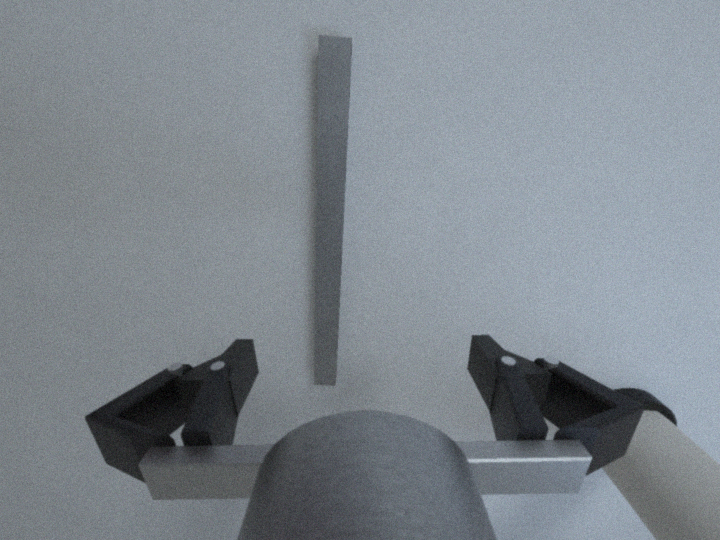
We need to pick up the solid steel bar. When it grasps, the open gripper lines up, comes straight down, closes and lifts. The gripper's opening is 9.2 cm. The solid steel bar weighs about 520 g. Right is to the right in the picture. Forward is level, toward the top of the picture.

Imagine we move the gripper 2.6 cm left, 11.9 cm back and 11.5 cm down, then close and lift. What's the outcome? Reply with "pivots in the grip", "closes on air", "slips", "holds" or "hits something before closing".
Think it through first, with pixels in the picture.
Open fingertips: (283, 383) and (382, 381)
Their height above the table: 0.8 cm
Way in: clear.
The fingers overlap it by 0.5 cm from their tips.
Width at the pads: 2.0 cm
Once gripped, the pads press on it head-on.
Weight: about 520 g
Center of mass: (329, 245), 12.9 cm horizontally from the middle of where it's gripped
That's more twist than the pads can resist.
Answer: pivots in the grip
